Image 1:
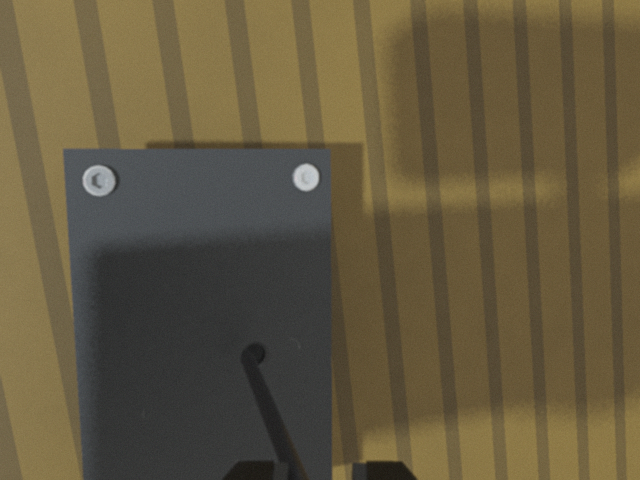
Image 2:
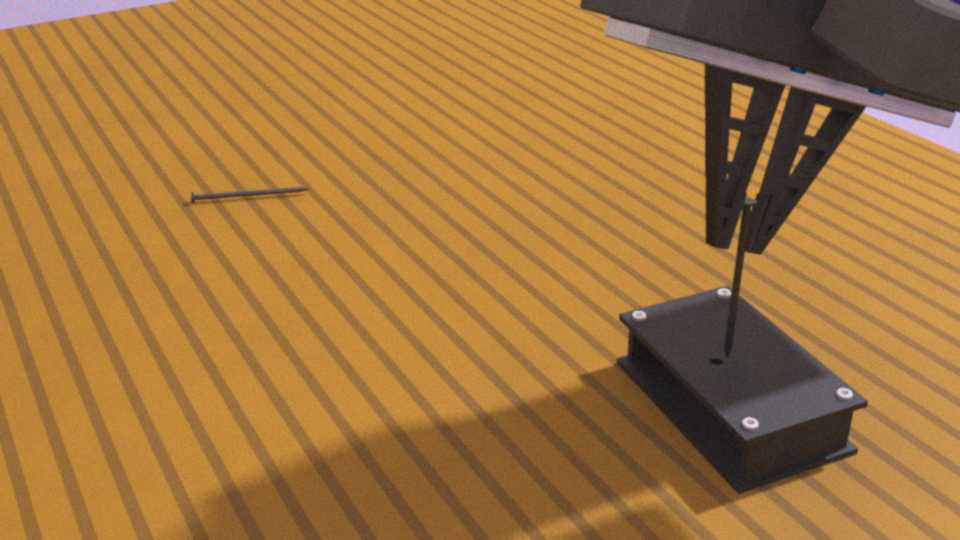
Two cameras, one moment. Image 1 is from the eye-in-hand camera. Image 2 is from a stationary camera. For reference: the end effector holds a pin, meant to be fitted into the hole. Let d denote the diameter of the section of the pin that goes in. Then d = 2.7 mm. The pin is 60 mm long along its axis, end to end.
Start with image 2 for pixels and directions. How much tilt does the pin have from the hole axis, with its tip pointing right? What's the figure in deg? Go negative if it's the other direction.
-1
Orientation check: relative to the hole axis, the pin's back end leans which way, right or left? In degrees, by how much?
Right, 1°
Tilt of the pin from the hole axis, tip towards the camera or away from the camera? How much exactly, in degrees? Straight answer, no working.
Towards, 7°
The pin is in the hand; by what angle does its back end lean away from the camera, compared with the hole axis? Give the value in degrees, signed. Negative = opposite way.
7
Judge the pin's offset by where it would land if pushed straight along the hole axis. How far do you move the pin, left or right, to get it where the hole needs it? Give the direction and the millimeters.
3.2 mm left
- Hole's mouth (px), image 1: (255, 356)
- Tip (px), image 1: (243, 350)
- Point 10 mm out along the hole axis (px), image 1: (269, 372)
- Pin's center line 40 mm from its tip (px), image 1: (292, 467)
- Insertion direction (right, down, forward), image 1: [-0.36, -0.12, 0.93]
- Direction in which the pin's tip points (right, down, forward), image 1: [-0.28, -0.21, 0.94]
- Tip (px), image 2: (726, 358)
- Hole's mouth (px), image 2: (716, 360)
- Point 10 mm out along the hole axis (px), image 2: (719, 337)
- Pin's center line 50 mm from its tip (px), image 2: (744, 227)
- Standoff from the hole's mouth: 1.3 mm
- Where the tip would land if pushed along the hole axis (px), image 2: (726, 361)
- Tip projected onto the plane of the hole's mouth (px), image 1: (242, 348)
